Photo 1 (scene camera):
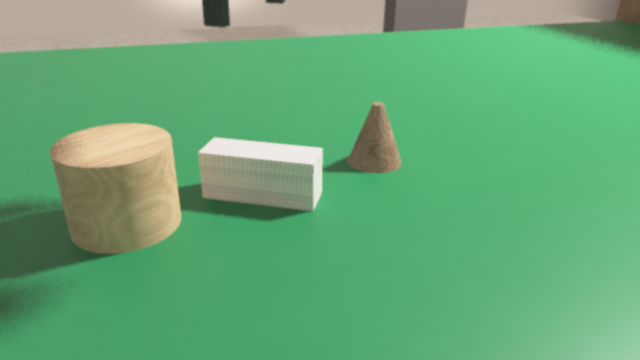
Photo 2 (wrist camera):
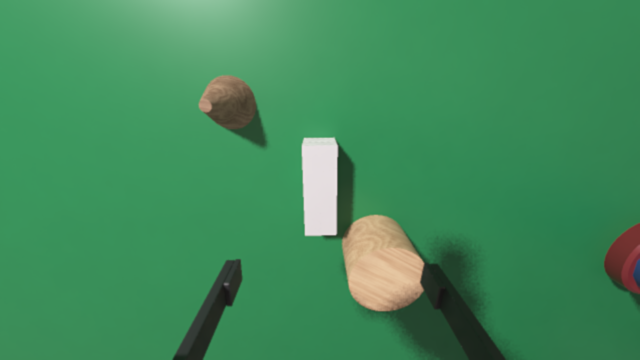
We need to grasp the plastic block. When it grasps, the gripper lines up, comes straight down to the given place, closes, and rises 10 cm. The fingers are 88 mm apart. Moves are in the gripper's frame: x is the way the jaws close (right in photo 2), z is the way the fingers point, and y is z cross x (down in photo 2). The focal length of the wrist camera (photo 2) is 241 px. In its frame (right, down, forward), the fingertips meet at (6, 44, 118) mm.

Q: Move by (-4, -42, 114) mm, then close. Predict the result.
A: It's held firmly, and lifts cleanly.
